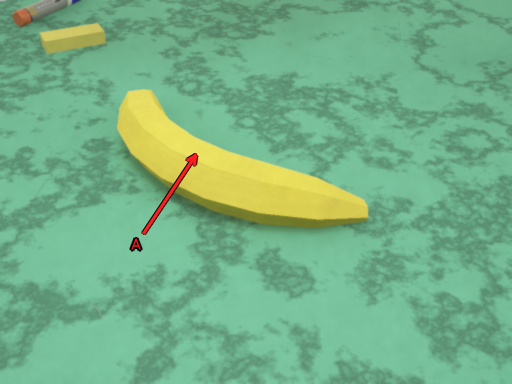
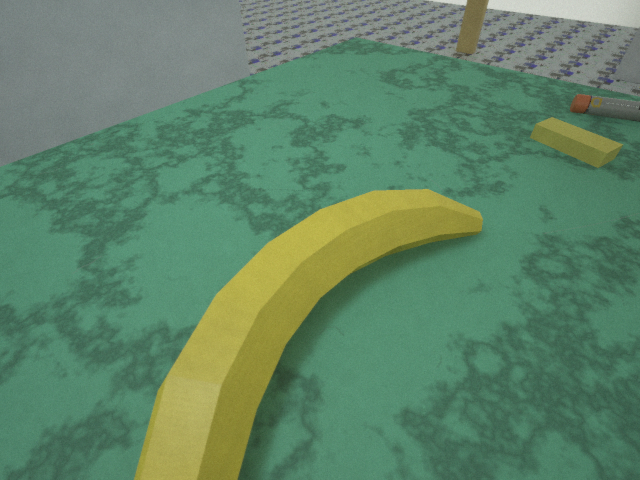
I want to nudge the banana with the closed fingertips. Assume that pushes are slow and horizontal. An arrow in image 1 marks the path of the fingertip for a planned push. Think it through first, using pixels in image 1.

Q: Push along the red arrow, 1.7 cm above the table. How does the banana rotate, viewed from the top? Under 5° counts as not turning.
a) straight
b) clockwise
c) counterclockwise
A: Center of mass: [198, 158]
Path: [143, 232] to [195, 155]
Looking along the push, its line passes 0.2 cm left of the center of mass.
That leaves almost no lever to turn it.
Answer: a
